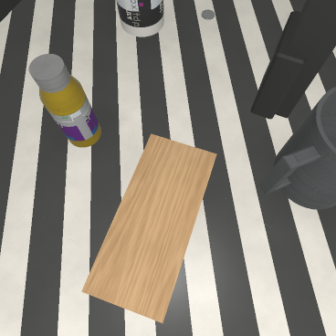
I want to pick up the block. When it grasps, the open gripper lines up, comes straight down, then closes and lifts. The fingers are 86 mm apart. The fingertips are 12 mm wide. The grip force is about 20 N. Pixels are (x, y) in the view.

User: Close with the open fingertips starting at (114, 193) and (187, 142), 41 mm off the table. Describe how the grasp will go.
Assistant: It slips out as the fingers close.
